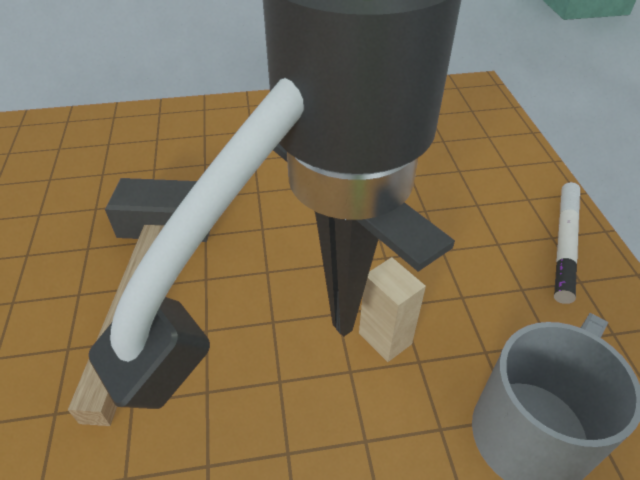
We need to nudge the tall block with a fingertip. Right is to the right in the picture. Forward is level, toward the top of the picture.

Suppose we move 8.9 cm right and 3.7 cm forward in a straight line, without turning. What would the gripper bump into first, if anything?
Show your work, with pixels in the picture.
Path of the gripper's tip: [342, 329] to [466, 284]
Height above the table: 5.6 cm to 5.6 cm
After 3.0 cm, a finger hits the tall block at [390, 298].
Answer: The tall block
